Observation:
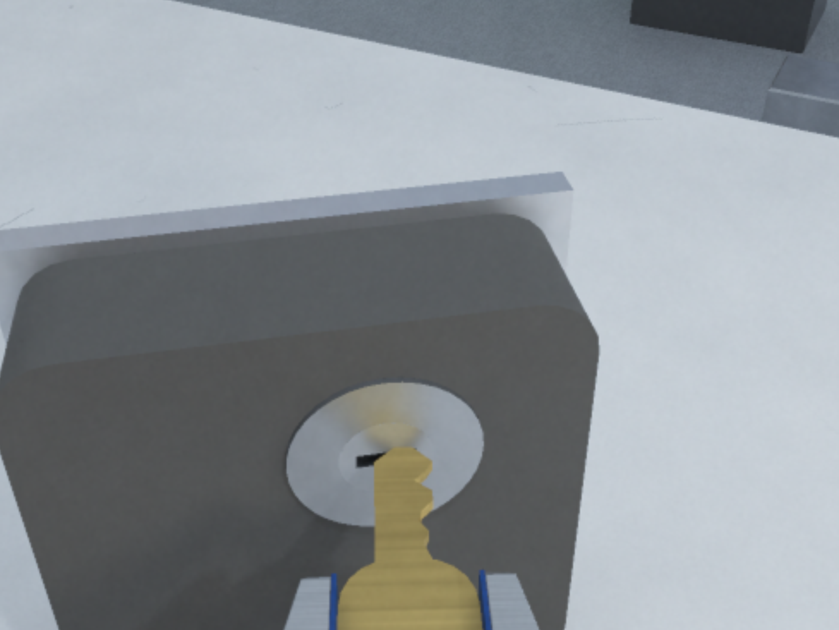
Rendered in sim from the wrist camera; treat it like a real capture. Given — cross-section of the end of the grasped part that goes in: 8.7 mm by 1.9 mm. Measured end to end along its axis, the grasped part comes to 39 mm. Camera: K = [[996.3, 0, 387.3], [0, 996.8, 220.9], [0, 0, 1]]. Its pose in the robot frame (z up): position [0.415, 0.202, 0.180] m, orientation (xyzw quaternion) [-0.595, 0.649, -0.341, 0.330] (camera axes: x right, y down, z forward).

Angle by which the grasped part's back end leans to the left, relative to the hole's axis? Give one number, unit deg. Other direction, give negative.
8
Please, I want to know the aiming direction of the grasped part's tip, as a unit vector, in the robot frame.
[1.00, -0.06, 0.00]
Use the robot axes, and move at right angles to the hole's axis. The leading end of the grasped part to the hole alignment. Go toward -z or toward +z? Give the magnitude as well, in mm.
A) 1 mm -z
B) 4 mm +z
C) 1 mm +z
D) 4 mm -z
A
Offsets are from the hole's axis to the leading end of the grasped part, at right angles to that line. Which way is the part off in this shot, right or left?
It's off to the right.
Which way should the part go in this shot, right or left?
It should go left.
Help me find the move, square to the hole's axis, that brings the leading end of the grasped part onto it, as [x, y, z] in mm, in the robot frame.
[-0.2, 2.5, -1.3]
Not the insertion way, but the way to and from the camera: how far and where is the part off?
1 mm too close to the camera
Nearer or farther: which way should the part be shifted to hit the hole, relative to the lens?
Farther
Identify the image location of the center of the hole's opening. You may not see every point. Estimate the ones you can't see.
[386, 457]
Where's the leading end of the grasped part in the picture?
[402, 451]
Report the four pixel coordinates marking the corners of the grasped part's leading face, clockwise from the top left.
[394, 447], [411, 446], [411, 455], [394, 456]
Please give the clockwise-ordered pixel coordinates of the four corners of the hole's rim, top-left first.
[355, 456], [416, 447], [416, 459], [356, 468]
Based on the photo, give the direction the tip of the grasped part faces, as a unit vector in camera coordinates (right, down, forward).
[-0.01, -0.55, 0.84]
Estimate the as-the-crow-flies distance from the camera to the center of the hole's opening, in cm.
15.7 cm
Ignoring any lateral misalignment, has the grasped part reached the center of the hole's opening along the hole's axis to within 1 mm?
yes
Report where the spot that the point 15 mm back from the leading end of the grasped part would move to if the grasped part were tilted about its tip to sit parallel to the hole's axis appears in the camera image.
[421, 529]
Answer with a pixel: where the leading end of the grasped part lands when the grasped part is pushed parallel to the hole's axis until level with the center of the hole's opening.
[402, 449]
